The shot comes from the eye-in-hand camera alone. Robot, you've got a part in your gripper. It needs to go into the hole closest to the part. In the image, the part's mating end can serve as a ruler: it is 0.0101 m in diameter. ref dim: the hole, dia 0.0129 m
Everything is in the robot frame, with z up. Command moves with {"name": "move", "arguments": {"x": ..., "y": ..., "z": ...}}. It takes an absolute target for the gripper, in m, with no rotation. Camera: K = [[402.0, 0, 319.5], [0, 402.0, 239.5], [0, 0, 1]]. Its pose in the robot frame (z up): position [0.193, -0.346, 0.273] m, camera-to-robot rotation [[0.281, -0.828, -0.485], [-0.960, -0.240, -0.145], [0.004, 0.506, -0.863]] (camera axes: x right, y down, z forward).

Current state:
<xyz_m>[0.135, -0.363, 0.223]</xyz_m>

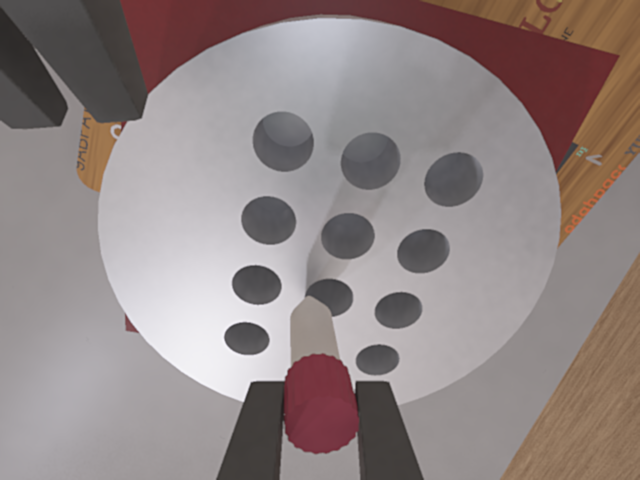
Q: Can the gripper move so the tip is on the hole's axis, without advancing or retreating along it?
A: {"name": "move", "arguments": {"x": 0.137, "y": -0.368, "z": 0.223}}
